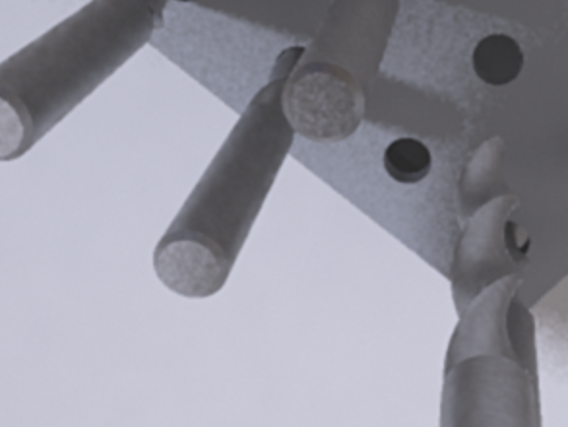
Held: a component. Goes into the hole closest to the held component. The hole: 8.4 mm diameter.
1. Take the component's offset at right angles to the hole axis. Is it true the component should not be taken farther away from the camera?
Yes
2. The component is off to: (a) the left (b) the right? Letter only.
a
